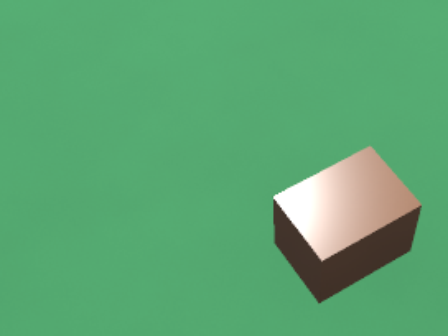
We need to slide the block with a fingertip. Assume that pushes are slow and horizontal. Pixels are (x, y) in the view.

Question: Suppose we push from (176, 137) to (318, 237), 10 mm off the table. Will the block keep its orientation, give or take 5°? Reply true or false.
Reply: false

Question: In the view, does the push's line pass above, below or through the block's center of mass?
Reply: Below it

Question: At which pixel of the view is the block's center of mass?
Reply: (344, 224)

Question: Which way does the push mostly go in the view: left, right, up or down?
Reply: right
